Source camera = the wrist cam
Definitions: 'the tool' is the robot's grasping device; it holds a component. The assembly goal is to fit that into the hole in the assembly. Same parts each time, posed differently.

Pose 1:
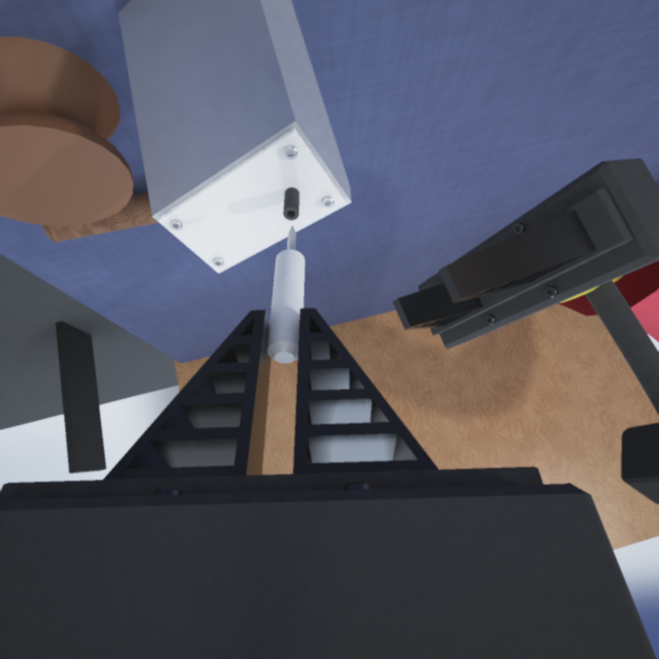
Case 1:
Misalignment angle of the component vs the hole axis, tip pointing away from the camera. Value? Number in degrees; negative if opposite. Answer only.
1.0
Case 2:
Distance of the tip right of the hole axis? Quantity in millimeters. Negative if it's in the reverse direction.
0.8
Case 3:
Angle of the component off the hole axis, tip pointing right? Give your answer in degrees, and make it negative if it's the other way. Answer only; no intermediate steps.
0.5
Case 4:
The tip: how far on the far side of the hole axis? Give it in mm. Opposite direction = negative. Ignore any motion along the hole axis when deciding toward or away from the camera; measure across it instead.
0.6
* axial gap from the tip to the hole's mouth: 6.3 mm

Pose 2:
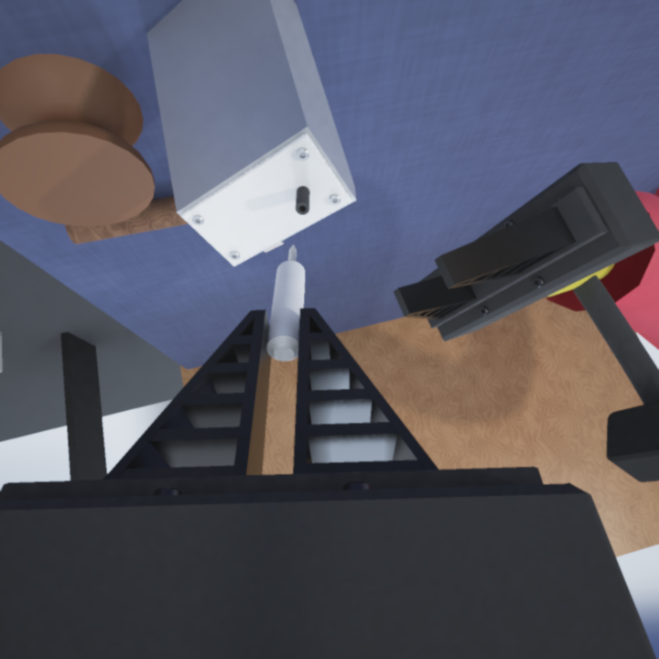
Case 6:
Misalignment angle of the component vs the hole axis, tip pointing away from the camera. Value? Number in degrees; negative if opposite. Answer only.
8.9
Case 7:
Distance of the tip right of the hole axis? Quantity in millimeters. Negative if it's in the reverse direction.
-2.7
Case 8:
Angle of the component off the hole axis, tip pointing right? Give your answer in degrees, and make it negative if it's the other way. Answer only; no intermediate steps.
0.7
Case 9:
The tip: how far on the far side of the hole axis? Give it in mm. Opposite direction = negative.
-0.6
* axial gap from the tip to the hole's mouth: 24.5 mm

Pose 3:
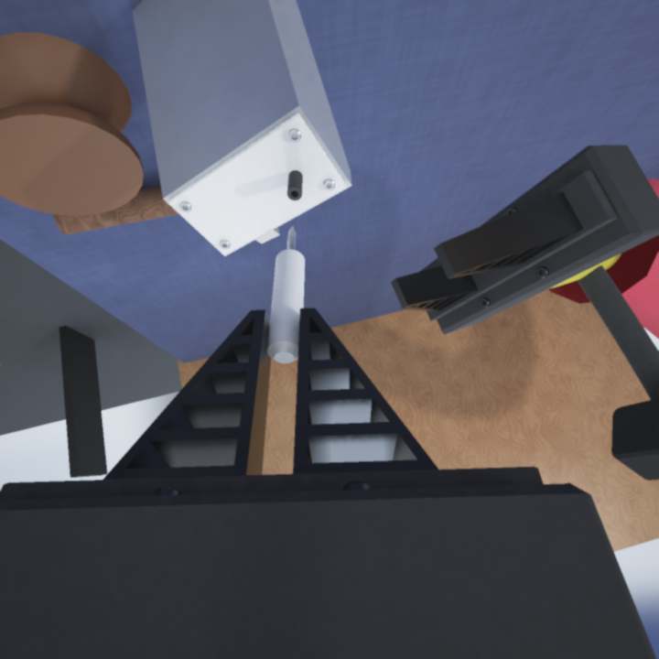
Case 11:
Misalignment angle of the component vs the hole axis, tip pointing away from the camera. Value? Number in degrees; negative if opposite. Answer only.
0.0
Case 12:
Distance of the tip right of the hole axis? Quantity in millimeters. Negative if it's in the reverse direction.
0.0
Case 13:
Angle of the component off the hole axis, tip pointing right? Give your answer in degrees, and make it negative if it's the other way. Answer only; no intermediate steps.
0.0
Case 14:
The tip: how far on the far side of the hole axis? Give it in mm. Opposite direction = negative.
0.0
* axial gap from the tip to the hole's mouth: 20.1 mm

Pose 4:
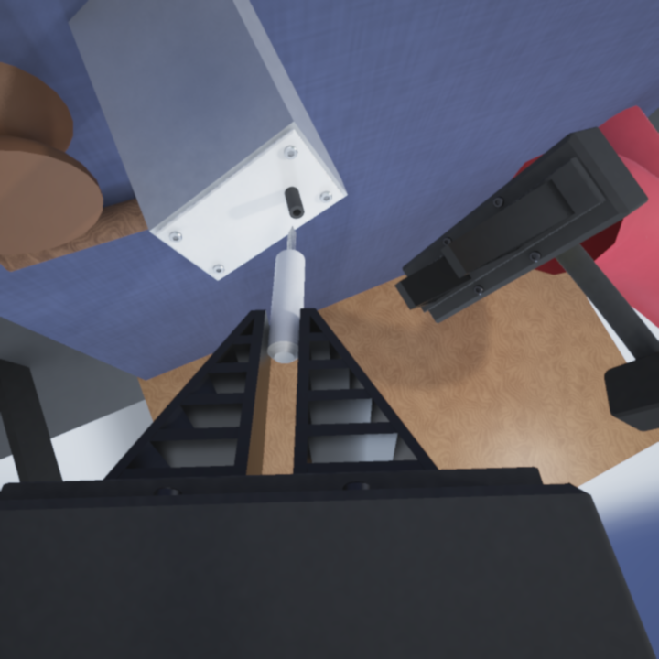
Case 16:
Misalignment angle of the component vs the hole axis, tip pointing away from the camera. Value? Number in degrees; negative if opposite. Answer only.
3.8
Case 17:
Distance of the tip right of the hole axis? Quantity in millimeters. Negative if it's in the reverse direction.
-2.8
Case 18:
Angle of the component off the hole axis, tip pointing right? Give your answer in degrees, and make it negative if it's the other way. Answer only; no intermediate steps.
10.7
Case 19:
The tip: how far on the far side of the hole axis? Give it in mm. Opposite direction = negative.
-1.7
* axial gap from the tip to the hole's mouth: 9.0 mm

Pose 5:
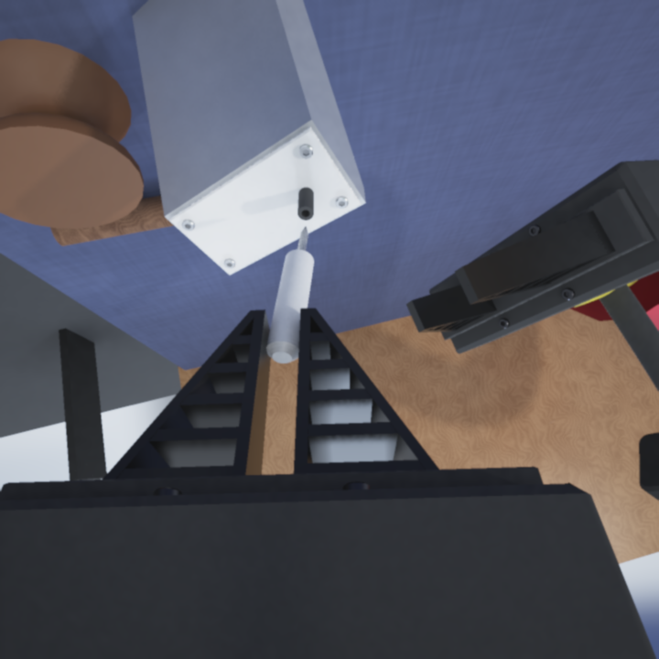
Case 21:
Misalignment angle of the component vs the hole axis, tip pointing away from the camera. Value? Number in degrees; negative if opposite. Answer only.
-0.6
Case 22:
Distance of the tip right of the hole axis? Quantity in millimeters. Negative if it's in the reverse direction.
0.2
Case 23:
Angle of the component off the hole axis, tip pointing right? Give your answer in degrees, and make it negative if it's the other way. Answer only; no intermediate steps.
5.3
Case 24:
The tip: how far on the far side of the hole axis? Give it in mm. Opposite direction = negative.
1.8
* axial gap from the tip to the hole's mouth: 5.0 mm

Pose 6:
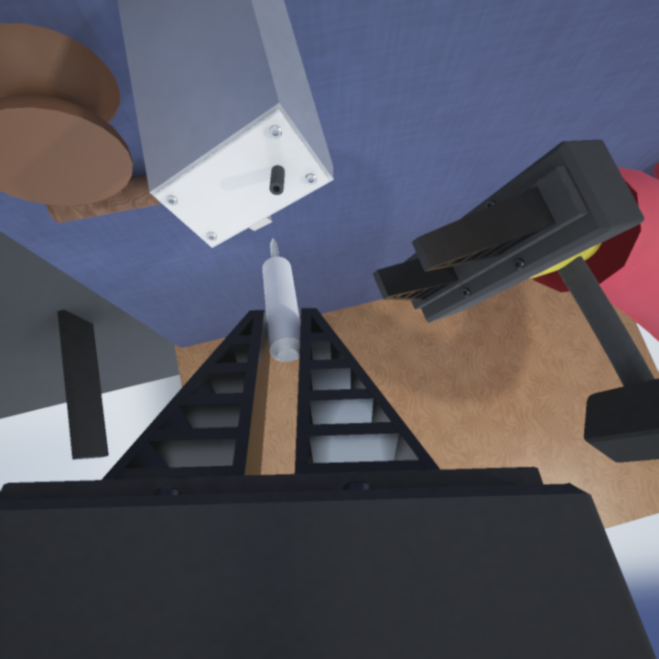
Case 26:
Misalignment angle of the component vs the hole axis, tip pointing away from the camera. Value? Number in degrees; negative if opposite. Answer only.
9.5
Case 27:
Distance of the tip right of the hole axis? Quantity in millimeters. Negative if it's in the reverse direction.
0.5
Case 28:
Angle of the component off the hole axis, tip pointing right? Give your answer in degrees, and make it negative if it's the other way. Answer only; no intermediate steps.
-6.8
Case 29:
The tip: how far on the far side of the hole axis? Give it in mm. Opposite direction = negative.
2.2
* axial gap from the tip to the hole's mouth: 27.0 mm

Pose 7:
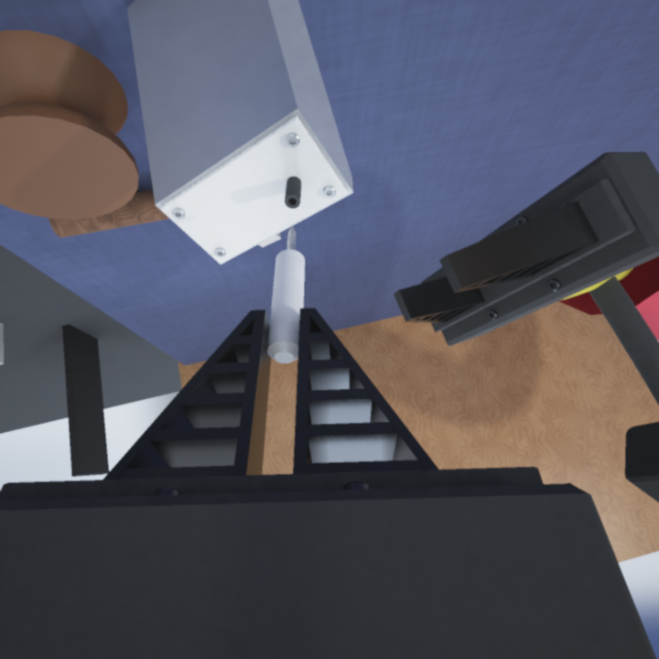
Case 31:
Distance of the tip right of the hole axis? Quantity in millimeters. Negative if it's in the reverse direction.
0.8
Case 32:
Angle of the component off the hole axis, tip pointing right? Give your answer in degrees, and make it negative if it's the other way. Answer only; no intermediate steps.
-0.7
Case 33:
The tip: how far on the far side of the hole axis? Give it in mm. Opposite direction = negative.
3.3
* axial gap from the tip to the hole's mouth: 10.0 mm

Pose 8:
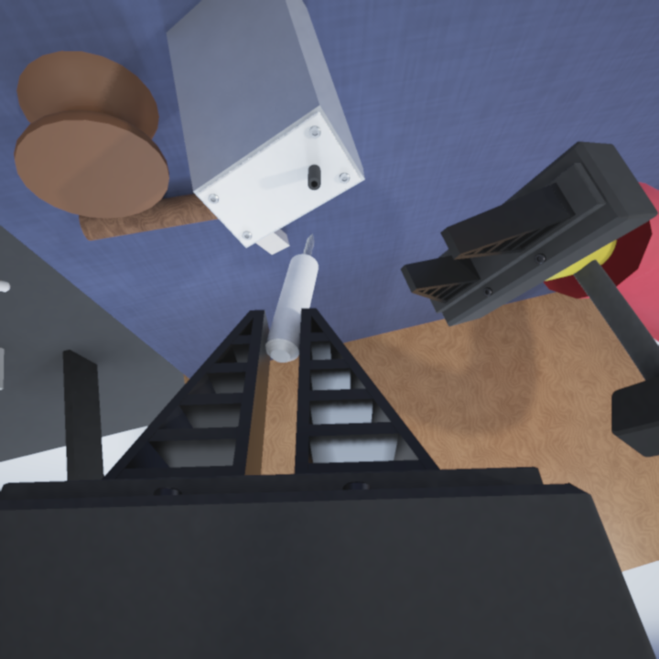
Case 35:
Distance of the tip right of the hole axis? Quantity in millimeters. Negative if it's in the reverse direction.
-0.2
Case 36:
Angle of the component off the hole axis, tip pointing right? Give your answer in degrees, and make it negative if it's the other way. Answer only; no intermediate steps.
7.8
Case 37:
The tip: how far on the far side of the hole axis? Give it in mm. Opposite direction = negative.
-1.8
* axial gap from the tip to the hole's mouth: 40.1 mm
